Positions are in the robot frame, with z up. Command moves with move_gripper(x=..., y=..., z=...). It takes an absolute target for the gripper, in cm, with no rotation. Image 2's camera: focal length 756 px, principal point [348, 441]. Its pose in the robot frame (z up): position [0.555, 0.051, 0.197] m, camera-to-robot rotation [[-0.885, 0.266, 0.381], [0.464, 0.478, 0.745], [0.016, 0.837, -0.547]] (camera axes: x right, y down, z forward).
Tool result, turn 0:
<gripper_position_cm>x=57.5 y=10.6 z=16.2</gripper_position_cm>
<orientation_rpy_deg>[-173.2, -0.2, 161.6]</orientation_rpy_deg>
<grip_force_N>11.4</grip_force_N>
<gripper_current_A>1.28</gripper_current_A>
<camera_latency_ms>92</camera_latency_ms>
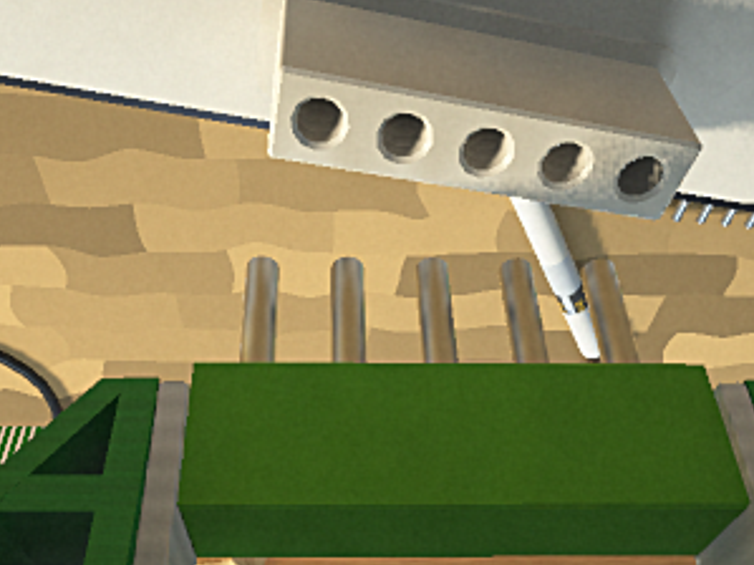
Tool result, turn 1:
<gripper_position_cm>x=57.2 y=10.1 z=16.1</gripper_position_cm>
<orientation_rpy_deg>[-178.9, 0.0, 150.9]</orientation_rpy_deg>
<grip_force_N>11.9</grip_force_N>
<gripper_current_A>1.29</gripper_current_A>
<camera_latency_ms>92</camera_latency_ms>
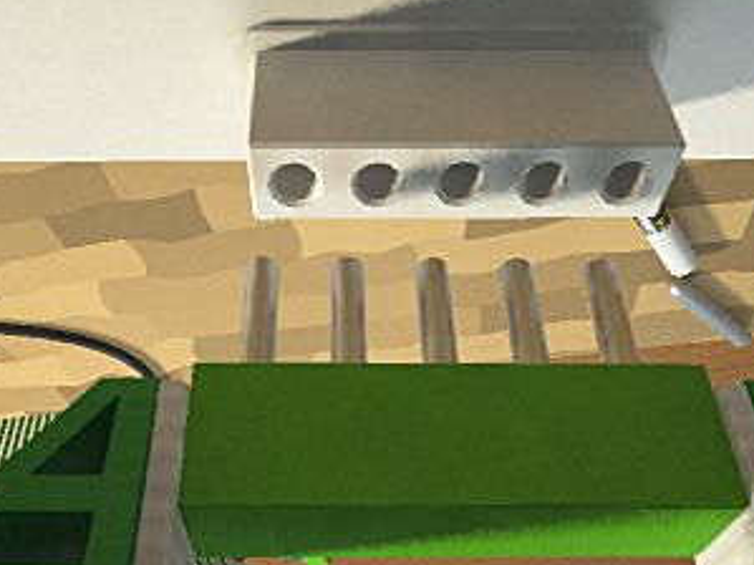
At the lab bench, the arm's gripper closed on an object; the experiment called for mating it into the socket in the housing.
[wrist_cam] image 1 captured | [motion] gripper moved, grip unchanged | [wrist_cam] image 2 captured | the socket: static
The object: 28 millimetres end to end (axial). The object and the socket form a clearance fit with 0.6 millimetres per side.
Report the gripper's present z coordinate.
16.1
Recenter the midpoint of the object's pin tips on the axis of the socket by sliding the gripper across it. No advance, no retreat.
move_gripper(x=56.7, y=9.9, z=16.1)
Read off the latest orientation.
[-178.9, 0.0, 150.9]
